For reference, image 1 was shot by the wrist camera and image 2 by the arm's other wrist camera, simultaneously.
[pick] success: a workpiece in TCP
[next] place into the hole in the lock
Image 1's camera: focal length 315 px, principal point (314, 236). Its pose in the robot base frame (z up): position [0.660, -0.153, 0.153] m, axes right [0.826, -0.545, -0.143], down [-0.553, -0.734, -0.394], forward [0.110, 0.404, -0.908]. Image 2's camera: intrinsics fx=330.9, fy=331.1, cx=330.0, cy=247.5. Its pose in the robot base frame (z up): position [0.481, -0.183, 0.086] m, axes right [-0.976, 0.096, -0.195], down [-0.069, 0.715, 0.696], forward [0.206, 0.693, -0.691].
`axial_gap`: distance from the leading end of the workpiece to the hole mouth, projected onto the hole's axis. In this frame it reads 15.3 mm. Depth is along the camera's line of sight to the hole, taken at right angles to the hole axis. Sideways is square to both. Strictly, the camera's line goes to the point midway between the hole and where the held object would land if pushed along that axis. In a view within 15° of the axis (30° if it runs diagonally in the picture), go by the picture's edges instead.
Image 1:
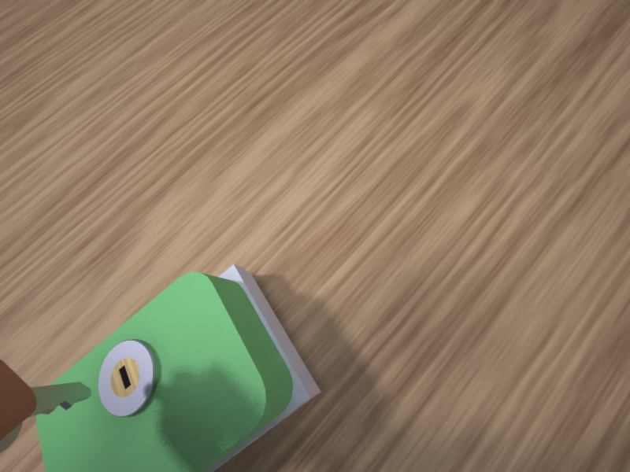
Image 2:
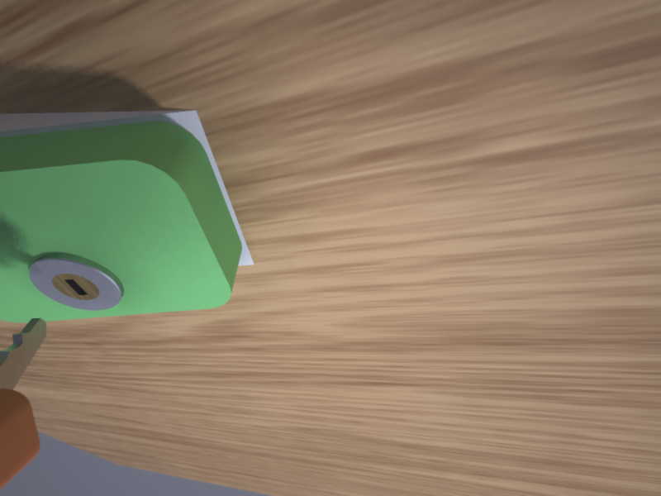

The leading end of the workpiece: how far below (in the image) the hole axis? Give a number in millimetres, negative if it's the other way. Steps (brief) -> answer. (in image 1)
Tip at (88, 394), hole at (124, 377)
Gap along the axis ≈ 15.3 mm
Pushed straight in, it lands at (128, 386)
Its miss has a component of 9.6 px down in the image
Scale that way ≈ 2.91 px/mm
Offset = 9.6 / 2.91 = 3.3 mm
=> 3.3
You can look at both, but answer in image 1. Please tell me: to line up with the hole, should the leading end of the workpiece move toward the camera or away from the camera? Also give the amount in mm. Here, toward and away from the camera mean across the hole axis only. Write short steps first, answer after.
Image 1: tip at (88, 394), hole at (124, 377)
Image 2: tip at (39, 320), hole at (76, 287)
Let g be the gap along the axis, d the offset away from image 1's camera, and s the offset downward in image 1
s ≈ 3.3 mm
In image 1 it looks 10.1 mm out along the axis: 0.74 g + 0.67 d - 0.01 s = 10.1
In image 2 it looks 12.0 mm out along the axis: 0.86 g - 0.22 d - 0.47 s = 12.0
Solving: g = 15.3 mm, d = -1.8 mm
=> away, 1.8 mm
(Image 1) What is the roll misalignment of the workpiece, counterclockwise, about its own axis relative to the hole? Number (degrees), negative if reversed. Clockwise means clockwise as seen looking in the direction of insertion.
-3
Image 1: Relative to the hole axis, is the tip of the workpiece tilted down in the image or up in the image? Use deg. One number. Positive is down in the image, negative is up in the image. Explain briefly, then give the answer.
Tip at (88, 394)
10 mm back along its center line: (54, 399)
If it were straight, that would be at (55, 400)
The difference has a component of 1.4 px up in the image
At about 3.74 px/mm, that's 1.4 / 3.74 = 0.4 mm
Its back end leans asin(0.4 / 10) = 2° that way, so its tip points down in the image
=> 2
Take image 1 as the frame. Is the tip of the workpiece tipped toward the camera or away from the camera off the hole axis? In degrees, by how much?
toward, 1 degree
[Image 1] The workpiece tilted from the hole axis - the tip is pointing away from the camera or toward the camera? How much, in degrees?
toward, 1 degree
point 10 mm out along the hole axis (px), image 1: (99, 381)
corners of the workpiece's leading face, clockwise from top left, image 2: (31, 318), (40, 318), (46, 322), (37, 322)
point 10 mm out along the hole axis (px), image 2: (59, 312)
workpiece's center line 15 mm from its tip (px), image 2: (5, 370)
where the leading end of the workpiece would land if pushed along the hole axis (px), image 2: (67, 280)
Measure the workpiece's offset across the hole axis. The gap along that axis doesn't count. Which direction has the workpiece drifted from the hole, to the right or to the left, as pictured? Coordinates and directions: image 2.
It has drifted to the left.
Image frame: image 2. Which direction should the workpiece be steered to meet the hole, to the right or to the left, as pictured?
It should be steered to the right.
